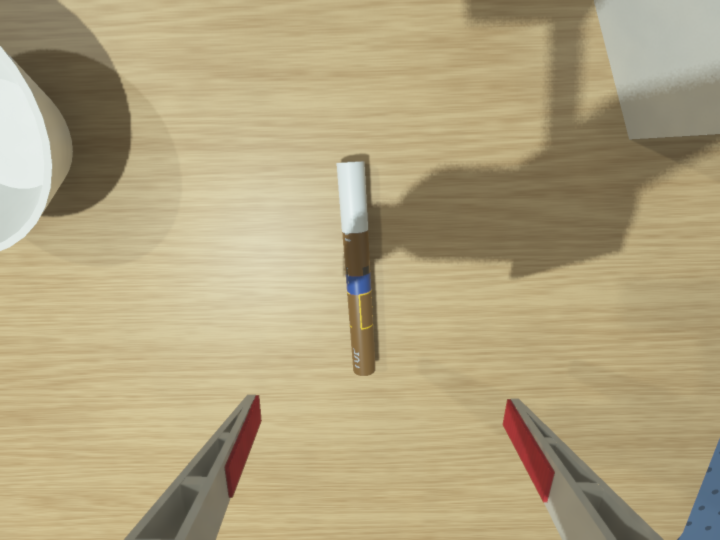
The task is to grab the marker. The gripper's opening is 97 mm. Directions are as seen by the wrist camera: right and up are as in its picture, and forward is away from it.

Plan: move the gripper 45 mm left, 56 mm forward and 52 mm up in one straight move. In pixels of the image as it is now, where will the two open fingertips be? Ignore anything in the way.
[210, 274] and [382, 277]

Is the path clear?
Yes

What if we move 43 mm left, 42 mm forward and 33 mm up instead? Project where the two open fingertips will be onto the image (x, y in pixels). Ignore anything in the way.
[202, 311] and [388, 314]

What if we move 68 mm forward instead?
[293, 362] and [456, 364]

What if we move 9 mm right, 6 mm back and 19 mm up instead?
[279, 365] and [533, 369]

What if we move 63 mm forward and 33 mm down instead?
[292, 421] and [458, 423]

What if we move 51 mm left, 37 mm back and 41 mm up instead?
[48, 317] and [382, 322]

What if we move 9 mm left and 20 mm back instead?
[218, 431] and [502, 435]
